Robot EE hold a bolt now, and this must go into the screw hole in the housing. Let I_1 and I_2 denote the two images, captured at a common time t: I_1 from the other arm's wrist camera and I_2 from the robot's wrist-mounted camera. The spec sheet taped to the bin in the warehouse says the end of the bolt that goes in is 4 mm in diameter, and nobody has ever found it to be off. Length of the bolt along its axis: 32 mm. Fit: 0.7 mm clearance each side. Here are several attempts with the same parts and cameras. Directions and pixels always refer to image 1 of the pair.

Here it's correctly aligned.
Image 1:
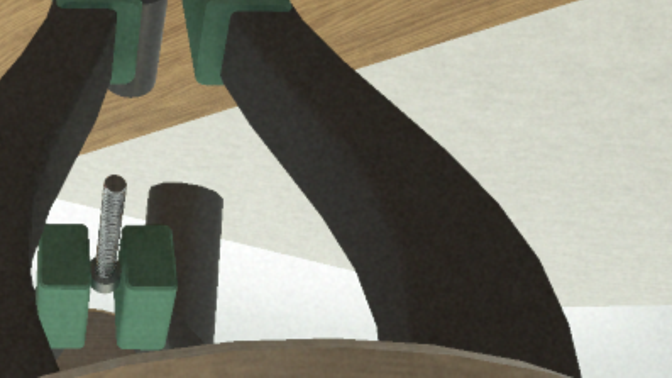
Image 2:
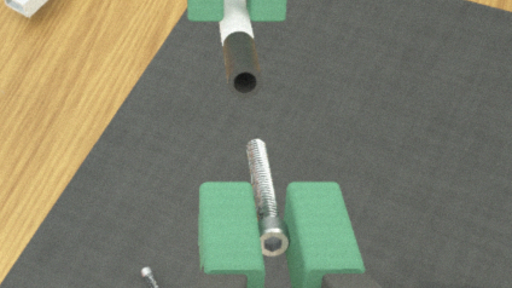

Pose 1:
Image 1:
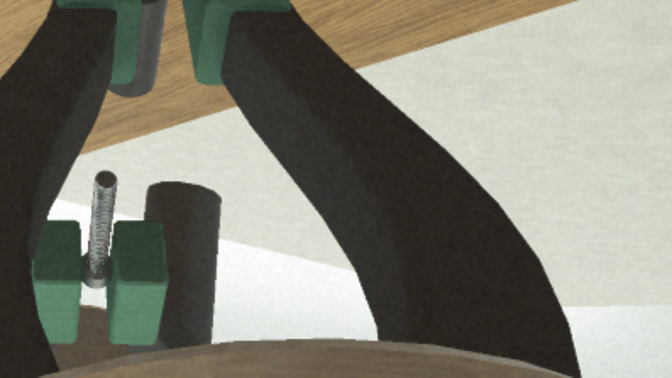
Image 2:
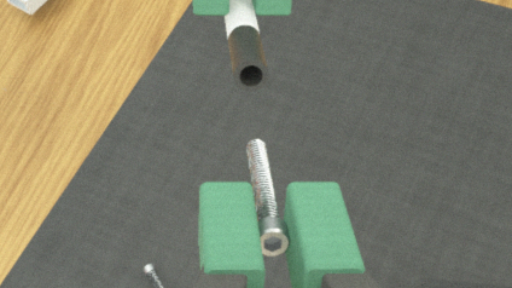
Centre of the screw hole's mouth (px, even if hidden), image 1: (128, 76)
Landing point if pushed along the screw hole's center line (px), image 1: (118, 69)
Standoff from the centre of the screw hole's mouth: 29.2 mm

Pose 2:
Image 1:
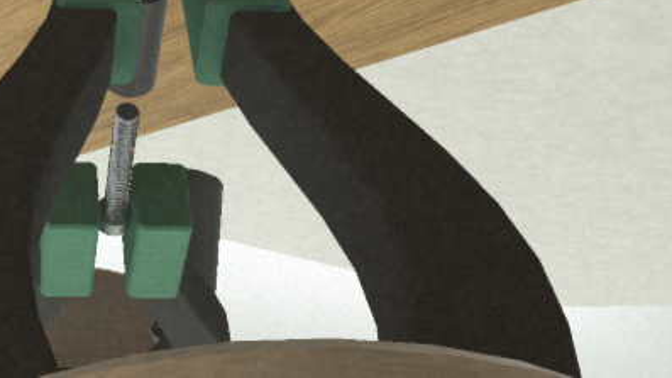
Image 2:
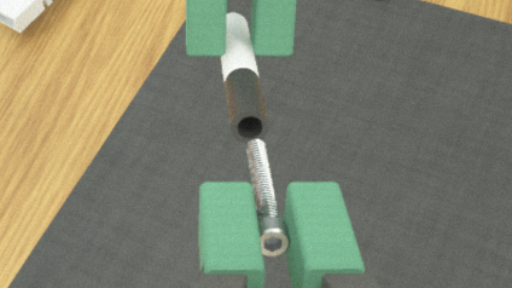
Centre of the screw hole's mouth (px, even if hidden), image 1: (128, 76)
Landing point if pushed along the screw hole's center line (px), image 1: (131, 77)
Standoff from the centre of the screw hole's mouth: 8.3 mm

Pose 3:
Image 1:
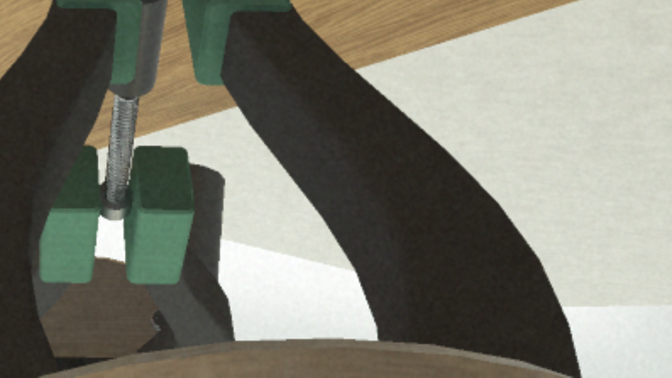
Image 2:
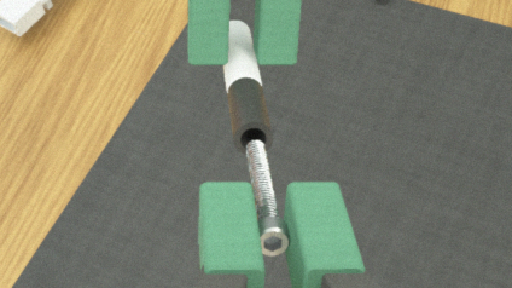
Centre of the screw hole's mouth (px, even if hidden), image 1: (128, 76)
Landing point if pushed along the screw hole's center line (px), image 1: (129, 76)
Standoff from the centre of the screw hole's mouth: 3.4 mm

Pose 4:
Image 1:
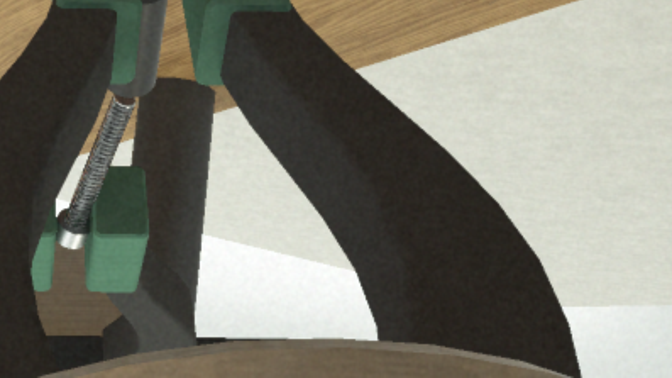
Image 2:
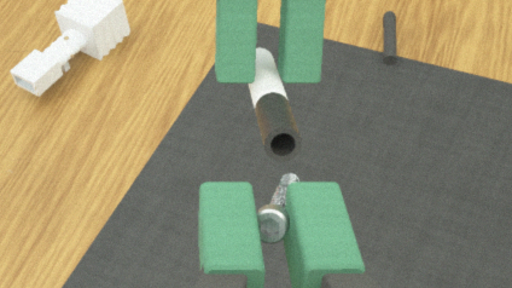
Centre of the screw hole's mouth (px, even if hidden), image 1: (128, 76)
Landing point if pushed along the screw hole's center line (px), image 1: (129, 56)
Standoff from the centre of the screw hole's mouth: 10.1 mm
